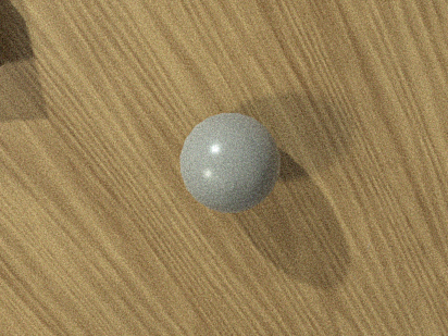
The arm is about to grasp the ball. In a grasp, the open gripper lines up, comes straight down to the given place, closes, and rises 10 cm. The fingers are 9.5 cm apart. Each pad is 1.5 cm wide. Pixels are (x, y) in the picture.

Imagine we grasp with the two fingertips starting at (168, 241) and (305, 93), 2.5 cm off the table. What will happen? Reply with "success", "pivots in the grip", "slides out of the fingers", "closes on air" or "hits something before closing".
success
